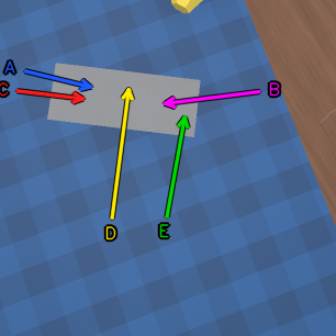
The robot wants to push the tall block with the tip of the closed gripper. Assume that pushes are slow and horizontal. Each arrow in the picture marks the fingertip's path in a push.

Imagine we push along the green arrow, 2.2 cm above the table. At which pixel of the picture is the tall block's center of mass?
(131, 104)

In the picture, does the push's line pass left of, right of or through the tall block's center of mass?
Right of it

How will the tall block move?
It slides, and turns counterclockwise by about 20° (seen from above).
